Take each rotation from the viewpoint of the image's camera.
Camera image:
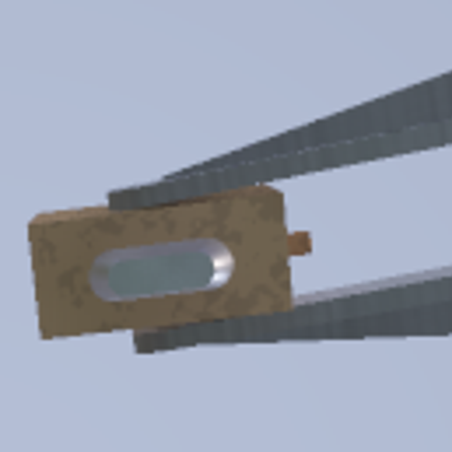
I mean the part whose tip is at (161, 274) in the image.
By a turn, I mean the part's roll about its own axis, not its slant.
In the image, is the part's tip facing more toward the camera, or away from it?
Toward

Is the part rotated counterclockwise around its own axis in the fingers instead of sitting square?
No
